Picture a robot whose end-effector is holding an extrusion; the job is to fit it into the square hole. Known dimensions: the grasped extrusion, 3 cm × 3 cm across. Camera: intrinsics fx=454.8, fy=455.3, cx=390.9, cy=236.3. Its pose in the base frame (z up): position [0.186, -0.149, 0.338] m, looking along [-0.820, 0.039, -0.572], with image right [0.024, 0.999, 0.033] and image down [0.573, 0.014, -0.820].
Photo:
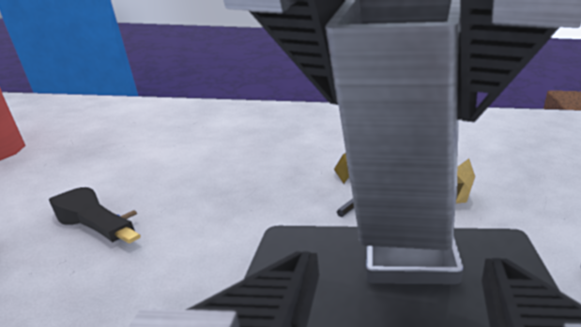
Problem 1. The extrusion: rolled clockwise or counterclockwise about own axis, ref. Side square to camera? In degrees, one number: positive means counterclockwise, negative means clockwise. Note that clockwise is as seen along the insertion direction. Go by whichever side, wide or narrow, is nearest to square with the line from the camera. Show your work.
Across its tip, its midline runs from (367, 216) to (454, 220)
Square to the camera, that would run from (366, 220) to (454, 215)
So it's rolled about 9° clockwise
So: -9
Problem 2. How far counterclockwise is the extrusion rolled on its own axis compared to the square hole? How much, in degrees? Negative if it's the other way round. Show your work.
Across its tip, its midline runs from (367, 216) to (454, 220)
Matched to the square hole, that would run from (366, 221) to (454, 214)
So it's rolled about 11° clockwise
So: -11
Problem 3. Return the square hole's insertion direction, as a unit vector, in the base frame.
[0.10, 0.00, -1.00]
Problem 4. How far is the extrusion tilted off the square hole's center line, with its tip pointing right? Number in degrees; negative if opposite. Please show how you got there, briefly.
Tip at (410, 218)
50 mm back along its center line: (402, 73)
If it were straight, that would be at (419, 62)
The difference has a component of 15.3 px left
At about 3.6 px/mm, that's 15.3 / 3.6 = 4.2 mm
Its tail end leans asin(4.2 / 50) = 5° that way, so its tip points right
So: 5
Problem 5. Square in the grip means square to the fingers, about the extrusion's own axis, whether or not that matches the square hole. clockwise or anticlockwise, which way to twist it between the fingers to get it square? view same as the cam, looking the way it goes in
clockwise
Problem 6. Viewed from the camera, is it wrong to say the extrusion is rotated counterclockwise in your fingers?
No
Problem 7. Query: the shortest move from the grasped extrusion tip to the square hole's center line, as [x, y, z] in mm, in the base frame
[-11.7, 2.4, -1.2]
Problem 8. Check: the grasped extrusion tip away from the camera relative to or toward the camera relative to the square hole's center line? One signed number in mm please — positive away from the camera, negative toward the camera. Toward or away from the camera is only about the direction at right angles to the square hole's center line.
-11.9
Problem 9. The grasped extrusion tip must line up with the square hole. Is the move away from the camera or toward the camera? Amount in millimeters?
Away, 11.9 mm
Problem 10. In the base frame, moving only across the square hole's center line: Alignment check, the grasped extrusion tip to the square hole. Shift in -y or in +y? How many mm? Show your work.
Move right ≈ 1.3 mm, along [0.09, 1.00, 0.01]
Move away from the camera ≈ 11.9 mm, along [-0.99, 0.09, -0.10]
y: 1.3 × 1.0 + 11.9 × 0.09 = 2.4 mm
So: +y, 2.4 mm
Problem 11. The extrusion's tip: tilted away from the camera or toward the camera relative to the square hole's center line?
Away
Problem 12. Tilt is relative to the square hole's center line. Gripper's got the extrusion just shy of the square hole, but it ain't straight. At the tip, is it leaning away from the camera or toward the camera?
Away
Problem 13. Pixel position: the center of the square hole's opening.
(412, 245)
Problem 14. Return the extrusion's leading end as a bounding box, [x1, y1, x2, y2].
[358, 190, 456, 250]
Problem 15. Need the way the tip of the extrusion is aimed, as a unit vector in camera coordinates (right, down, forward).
[0.07, 0.75, 0.66]
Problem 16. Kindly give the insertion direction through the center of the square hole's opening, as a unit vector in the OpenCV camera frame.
[-0.03, 0.87, 0.49]
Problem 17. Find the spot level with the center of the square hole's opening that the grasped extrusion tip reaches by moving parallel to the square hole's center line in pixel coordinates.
(407, 261)
